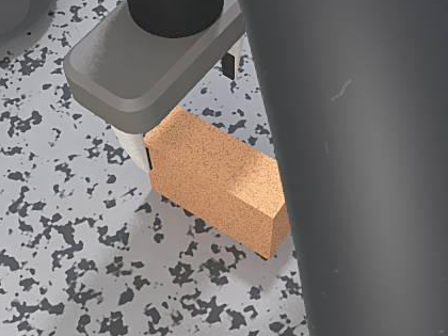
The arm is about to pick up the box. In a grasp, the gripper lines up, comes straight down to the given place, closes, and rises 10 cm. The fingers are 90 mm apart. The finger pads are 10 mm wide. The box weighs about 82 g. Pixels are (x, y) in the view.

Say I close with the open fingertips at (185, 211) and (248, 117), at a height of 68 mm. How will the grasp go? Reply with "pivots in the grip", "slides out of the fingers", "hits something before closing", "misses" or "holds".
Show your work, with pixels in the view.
Way in: clear.
The fingers overlap it by 5 mm from their tips.
Width at the pads: 40 mm
Once gripped, the pads press on it head-on.
Weight: about 82 g
Center of mass: (222, 182), 2 mm horizontally from the middle of where it's gripped
The pads can hold that.
Answer: holds
